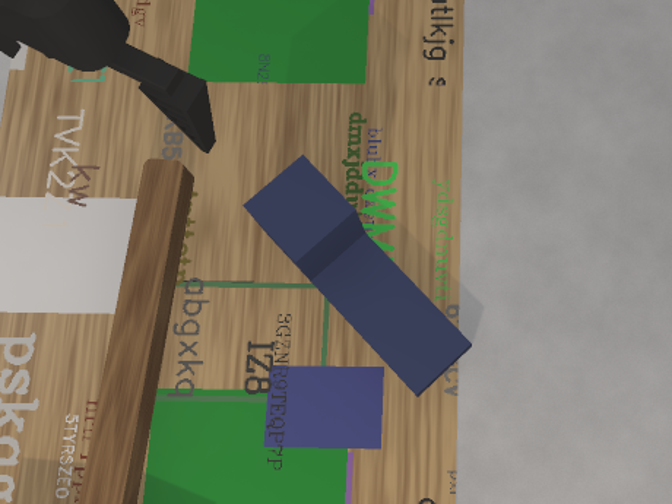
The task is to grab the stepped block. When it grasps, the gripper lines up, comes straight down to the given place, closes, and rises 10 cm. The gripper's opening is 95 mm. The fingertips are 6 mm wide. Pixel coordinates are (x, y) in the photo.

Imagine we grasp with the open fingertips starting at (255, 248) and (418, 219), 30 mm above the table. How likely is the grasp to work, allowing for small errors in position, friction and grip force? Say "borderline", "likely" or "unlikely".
borderline
